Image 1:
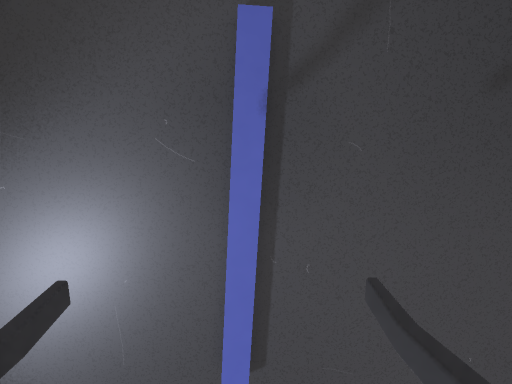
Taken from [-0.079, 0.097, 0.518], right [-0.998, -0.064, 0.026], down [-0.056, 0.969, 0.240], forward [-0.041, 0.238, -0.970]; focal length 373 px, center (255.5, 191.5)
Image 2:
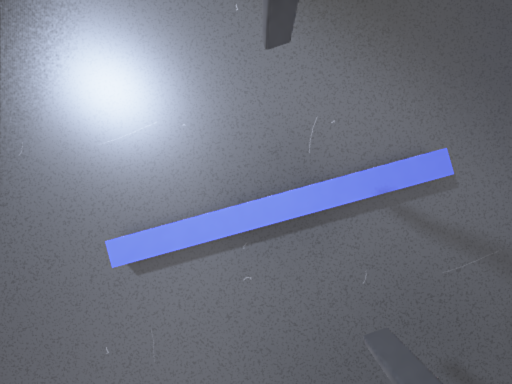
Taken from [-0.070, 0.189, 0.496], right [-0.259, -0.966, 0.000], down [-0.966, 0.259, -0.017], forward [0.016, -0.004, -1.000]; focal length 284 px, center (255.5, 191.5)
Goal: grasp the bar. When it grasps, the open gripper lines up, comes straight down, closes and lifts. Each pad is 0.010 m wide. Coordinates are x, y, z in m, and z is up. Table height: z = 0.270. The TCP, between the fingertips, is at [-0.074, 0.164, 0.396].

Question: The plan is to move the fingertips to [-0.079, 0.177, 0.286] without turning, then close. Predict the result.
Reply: It's held firmly, and lifts cleanly.

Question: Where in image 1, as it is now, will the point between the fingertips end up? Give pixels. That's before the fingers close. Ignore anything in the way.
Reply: [239, 225]

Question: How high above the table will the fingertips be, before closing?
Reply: 0.016 m
